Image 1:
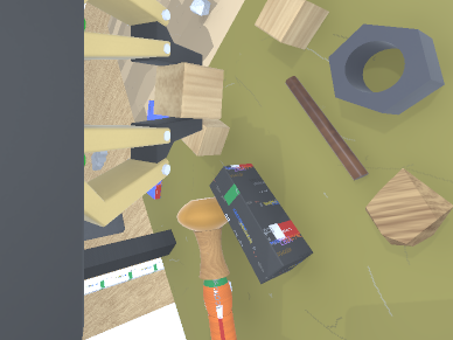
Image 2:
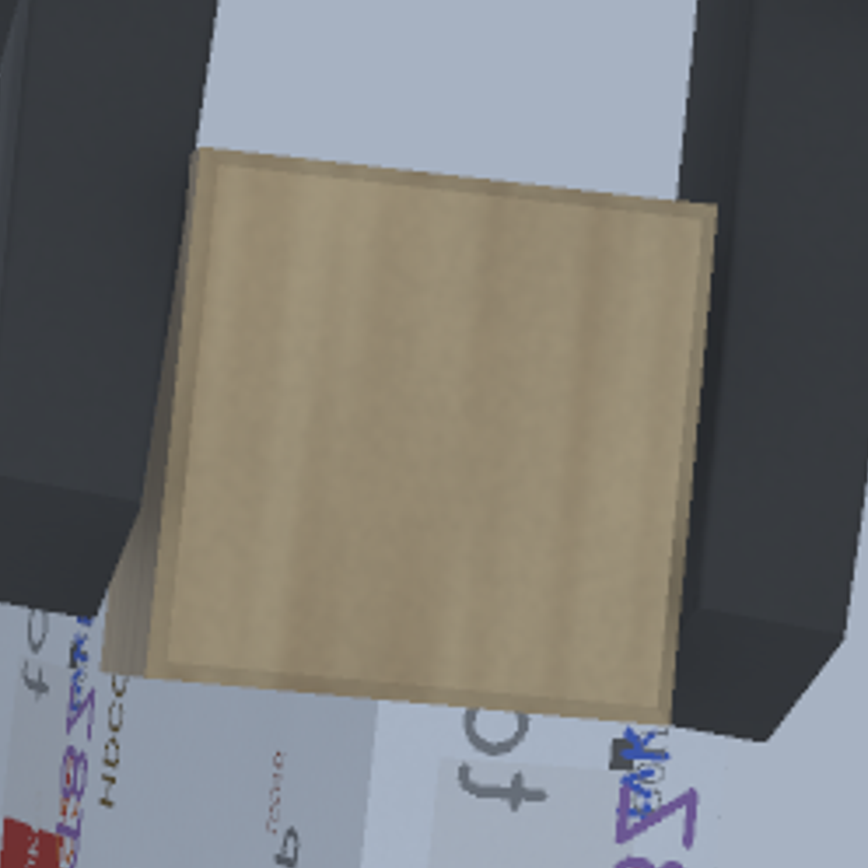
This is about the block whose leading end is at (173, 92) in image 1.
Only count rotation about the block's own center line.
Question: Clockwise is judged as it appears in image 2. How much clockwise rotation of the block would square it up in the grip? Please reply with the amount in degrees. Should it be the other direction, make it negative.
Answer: 5
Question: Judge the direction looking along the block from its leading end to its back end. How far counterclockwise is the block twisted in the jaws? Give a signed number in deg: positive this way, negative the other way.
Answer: 5
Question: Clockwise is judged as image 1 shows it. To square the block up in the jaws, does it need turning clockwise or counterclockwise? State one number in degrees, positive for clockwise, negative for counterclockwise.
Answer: -5
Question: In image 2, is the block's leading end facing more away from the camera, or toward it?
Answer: Toward
